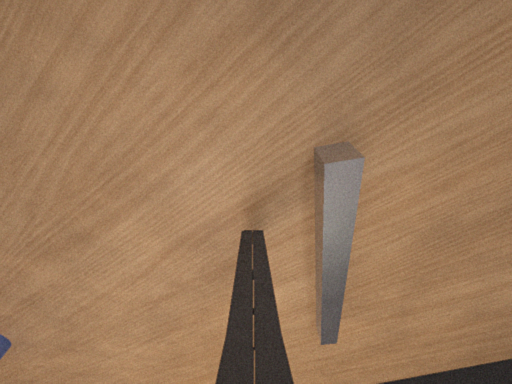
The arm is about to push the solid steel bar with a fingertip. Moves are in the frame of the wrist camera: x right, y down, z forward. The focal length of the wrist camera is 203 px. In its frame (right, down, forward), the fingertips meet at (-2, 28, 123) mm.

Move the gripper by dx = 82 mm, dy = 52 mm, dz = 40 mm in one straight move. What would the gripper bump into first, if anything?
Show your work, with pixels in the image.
Path of the gripper's tip: (252, 238) to (354, 291)
Height above the table: 8 mm to 8 mm
After 48 mm, a finger hits the solid steel bar at (322, 270).
Answer: The solid steel bar
